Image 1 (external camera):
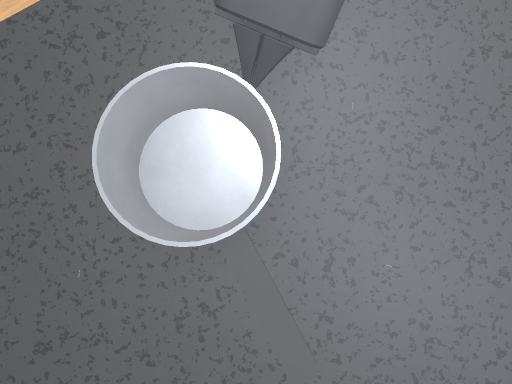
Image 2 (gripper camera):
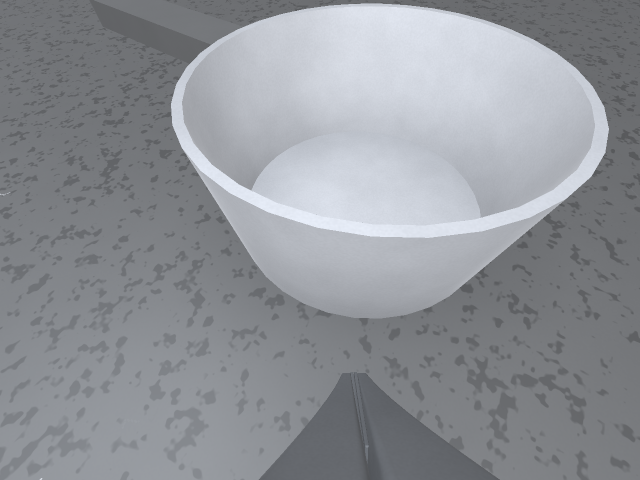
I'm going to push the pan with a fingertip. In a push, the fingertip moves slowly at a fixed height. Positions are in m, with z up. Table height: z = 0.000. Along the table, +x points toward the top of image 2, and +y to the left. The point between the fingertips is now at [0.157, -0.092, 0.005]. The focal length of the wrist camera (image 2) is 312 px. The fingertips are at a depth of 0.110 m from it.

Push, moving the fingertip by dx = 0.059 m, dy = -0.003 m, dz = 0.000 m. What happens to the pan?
It slides along with almost no turn.
